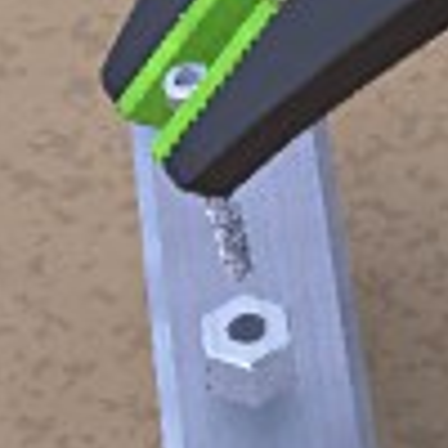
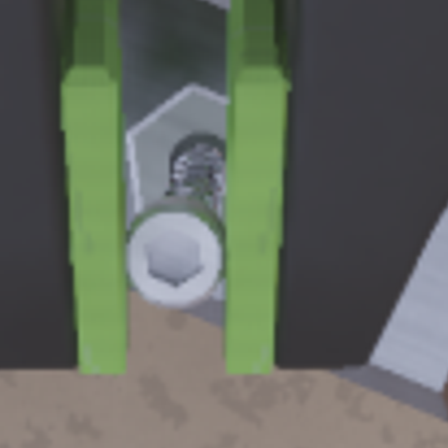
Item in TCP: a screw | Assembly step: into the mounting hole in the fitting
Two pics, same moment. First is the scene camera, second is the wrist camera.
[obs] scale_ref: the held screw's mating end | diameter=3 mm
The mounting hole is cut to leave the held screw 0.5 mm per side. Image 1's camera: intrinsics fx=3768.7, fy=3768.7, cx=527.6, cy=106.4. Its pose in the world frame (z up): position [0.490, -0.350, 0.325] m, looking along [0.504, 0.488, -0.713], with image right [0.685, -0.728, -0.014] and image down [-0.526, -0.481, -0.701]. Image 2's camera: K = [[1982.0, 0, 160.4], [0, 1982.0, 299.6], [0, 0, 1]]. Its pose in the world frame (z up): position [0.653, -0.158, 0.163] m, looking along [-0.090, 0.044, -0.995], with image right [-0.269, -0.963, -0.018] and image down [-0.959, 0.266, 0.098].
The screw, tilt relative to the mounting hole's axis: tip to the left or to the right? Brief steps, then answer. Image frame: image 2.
Tip at (202, 170)
20 mm back along its center line: (183, 228)
If it were straight, that would be at (203, 184)
The difference has a component of 20.0 px to the left
At about 21.22 px/mm, that's 20.0 / 21.22 = 0.9 mm
Its tail end leans asin(0.9 / 20) = 3° that way, so its tip points to the right
=> Right

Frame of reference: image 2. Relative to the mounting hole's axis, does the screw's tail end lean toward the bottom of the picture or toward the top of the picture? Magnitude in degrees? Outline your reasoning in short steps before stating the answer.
Tip at (202, 170)
20 mm back along its center line: (183, 228)
If it were straight, that would be at (203, 184)
The difference has a component of 44.4 px toward the bottom of the picture
At about 21.22 px/mm, that's 44.4 / 21.22 = 2.1 mm
Its tail end leans asin(2.1 / 20) = 6° that way, so its tip points toward the top of the picture
=> 6 degrees down
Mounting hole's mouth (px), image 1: (247, 328)
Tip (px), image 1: (241, 271)
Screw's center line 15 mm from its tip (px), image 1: (212, 169)
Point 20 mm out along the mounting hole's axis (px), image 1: (233, 191)
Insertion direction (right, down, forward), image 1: [0.01, 0.70, 0.71]
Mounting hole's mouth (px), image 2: (201, 165)
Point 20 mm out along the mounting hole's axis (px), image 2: (202, 177)
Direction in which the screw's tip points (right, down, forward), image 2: [0.07, -0.20, 0.98]
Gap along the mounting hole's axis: 8.5 mm
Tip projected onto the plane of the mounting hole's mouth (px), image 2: (201, 165)
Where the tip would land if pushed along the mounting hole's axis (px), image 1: (247, 328)

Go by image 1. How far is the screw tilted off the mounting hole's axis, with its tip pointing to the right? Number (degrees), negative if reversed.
7

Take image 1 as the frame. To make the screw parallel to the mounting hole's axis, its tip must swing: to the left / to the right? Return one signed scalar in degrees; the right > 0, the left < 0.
-7
